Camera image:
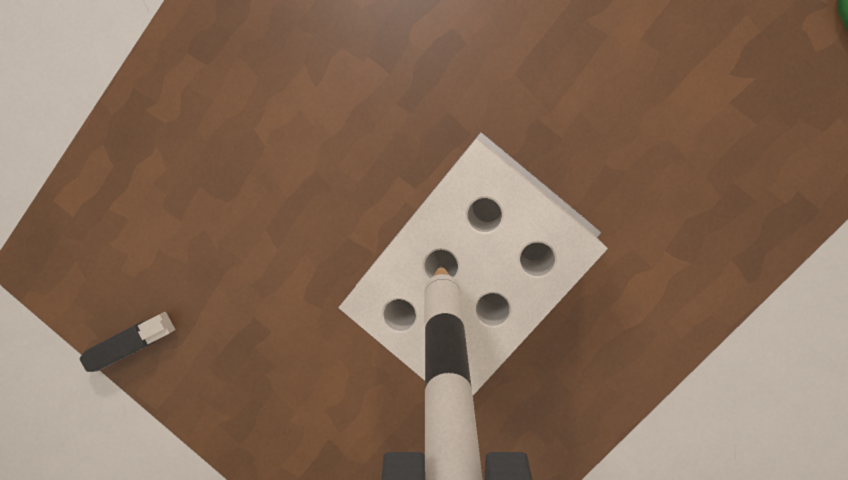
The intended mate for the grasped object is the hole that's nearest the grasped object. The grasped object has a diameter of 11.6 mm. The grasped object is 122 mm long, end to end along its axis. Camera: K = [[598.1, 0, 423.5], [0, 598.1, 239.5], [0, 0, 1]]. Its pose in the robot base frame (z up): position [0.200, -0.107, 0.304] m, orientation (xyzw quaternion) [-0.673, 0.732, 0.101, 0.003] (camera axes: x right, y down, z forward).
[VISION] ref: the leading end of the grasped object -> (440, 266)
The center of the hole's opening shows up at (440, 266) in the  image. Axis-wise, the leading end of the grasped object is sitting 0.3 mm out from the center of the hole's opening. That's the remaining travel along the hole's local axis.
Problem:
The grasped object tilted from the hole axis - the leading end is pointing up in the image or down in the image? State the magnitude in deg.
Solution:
15° up
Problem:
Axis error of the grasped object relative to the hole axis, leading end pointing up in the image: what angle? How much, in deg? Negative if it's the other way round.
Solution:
15
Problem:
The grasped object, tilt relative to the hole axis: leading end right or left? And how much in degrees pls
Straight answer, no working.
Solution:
8° left
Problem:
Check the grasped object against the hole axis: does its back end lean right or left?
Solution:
right
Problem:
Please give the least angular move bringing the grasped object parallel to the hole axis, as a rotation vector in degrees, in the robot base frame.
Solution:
[-6, 16, 0]
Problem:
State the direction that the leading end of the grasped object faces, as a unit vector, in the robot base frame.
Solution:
[0.27, 0.11, -0.96]
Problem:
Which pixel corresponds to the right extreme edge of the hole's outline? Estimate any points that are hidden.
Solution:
(457, 267)
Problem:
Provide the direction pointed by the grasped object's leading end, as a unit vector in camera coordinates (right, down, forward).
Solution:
[0.00, -0.39, 0.92]
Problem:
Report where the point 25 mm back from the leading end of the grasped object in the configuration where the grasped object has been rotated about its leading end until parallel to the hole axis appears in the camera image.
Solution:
(432, 281)
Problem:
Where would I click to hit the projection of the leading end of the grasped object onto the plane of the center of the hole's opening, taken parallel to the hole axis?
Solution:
(441, 266)
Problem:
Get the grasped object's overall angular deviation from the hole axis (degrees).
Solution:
17
